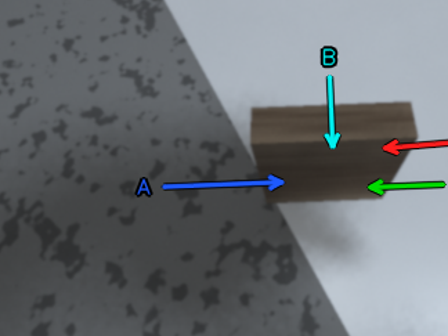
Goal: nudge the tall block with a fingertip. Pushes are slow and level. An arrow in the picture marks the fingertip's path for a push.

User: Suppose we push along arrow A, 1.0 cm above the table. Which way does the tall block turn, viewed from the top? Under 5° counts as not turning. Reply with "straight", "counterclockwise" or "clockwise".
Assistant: straight
